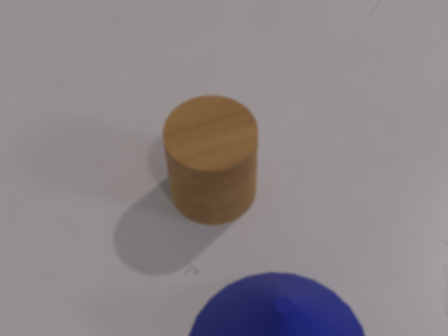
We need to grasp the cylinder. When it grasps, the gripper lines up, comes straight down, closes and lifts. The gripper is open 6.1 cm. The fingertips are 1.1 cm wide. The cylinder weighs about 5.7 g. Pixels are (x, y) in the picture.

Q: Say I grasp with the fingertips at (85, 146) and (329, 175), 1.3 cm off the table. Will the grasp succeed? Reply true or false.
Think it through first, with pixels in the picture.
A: Way in: clear.
The fingers overlap it by 1.1 cm from their tips.
Width at the pads: 2.1 cm
Once gripped, the pads press on it head-on.
Weight: about 5.7 g
Center of mass: (212, 161), 0.0 cm horizontally from the middle of where it's gripped
The pads can hold that.
Answer: true
